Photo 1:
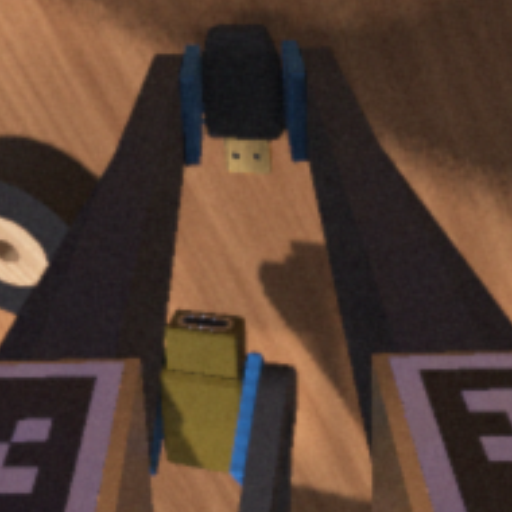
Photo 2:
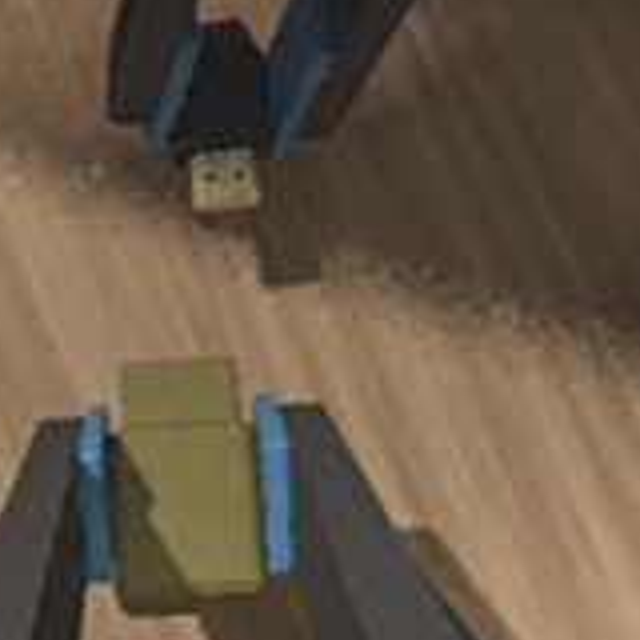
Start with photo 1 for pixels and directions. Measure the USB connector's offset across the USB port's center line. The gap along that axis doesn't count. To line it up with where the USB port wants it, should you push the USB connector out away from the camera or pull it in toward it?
Pull in
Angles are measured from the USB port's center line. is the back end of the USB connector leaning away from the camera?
no
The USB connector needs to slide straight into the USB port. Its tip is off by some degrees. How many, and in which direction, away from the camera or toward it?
3 degrees, away from the camera.
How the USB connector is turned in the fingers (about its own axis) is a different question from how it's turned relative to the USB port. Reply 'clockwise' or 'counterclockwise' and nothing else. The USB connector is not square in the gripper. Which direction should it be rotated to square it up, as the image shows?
counterclockwise
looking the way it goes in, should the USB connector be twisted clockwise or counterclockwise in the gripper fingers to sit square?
counterclockwise
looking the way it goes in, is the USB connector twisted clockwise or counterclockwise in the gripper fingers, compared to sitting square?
clockwise
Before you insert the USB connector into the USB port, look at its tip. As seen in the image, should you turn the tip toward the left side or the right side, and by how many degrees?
The left side, 3 degrees
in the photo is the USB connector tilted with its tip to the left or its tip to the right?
right
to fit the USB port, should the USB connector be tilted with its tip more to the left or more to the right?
left
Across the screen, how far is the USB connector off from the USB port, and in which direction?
9 mm to the right
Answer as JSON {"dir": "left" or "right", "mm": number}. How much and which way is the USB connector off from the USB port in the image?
{"dir": "right", "mm": 9}
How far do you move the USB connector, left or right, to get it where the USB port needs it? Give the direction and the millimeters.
9 mm left
